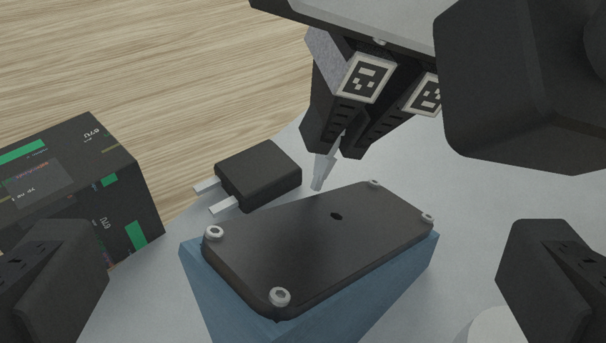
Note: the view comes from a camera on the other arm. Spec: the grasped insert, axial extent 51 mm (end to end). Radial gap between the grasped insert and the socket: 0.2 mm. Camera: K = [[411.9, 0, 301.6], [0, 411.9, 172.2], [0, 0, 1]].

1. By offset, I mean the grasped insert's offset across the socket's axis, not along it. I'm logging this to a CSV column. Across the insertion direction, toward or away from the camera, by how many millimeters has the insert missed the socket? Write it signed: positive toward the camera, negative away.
-14.3
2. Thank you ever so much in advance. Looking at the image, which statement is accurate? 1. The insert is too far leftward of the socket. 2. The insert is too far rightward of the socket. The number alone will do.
1
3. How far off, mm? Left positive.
13.3 mm
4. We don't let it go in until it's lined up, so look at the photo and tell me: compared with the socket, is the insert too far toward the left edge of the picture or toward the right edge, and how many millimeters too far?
Toward the left edge, 13.3 mm
